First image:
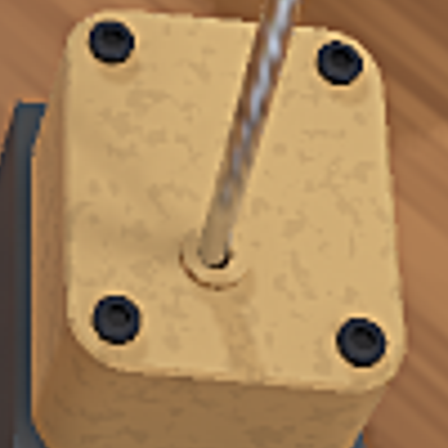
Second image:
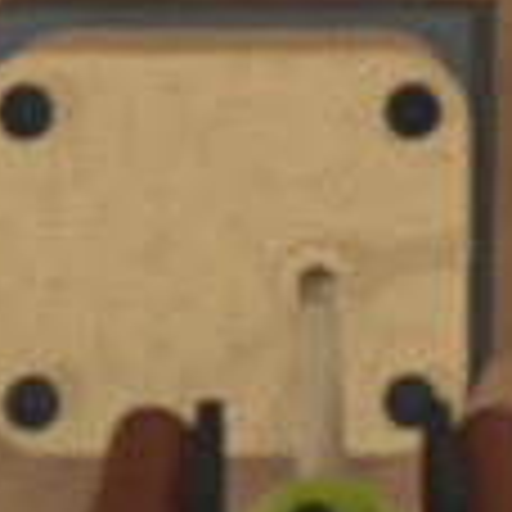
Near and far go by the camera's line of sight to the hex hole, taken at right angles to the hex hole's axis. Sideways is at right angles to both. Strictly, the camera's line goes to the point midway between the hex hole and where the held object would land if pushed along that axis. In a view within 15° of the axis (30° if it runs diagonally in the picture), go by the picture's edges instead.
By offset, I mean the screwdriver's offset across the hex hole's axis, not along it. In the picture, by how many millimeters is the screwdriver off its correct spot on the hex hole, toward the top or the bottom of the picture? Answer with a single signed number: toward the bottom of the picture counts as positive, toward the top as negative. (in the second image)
+1 mm
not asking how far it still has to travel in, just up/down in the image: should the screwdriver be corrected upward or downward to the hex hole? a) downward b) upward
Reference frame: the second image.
b
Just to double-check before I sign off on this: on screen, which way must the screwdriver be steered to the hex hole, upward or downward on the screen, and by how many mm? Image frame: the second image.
Upward, 1 mm
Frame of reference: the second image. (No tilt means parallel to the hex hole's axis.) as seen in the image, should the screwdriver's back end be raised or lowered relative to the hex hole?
it should be raised.
